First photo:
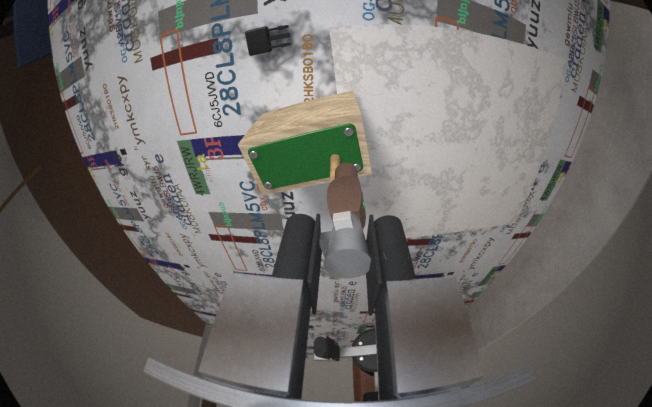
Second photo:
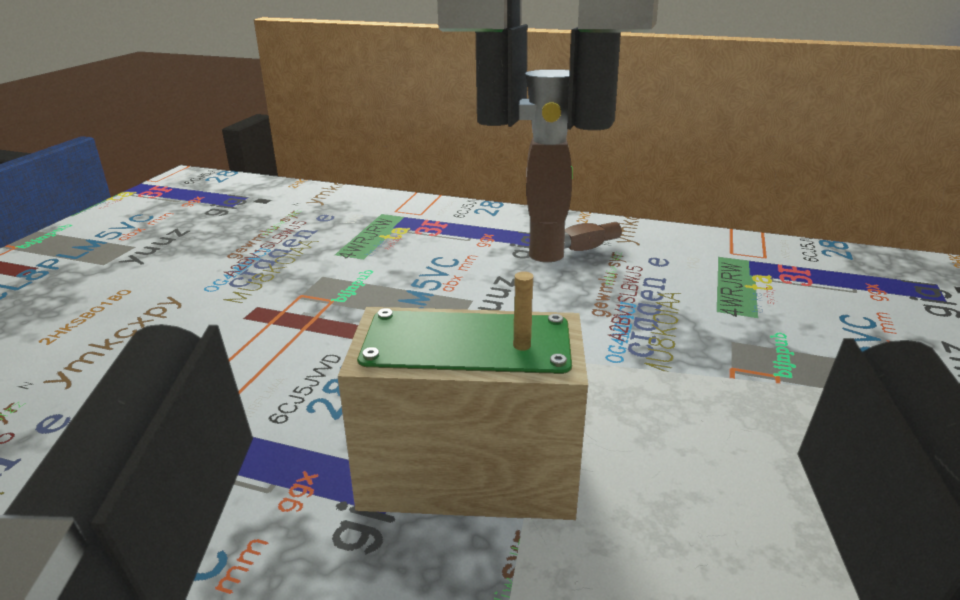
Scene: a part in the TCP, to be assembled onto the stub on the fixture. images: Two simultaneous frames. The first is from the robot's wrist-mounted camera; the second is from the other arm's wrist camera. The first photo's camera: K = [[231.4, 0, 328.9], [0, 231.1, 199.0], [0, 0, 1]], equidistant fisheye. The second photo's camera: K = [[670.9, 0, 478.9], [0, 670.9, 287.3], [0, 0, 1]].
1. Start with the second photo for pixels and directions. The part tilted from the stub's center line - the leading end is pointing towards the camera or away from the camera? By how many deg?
3.9 degrees towards
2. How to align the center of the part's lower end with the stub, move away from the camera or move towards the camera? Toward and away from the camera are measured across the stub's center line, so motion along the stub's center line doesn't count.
Towards
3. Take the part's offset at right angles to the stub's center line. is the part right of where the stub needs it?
yes
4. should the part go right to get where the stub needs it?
no
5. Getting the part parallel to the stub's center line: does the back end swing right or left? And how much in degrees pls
1.0 degrees right
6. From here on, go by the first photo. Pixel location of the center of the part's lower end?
[346, 172]
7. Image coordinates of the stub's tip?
[335, 182]
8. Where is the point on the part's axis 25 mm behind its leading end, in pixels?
[346, 196]
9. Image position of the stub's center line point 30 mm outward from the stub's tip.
[335, 214]
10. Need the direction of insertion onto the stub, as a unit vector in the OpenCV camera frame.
[0.02, -0.64, 0.77]
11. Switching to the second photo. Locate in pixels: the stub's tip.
[524, 275]
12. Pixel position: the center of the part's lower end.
[546, 256]
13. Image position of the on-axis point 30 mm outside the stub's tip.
[526, 202]
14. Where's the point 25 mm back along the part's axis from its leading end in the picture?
[548, 194]
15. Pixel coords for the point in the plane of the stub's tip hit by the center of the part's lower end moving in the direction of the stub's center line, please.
[546, 265]
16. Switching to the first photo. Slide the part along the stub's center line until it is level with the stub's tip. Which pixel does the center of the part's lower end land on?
[345, 168]
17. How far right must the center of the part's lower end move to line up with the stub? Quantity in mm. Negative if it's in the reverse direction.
-6.9
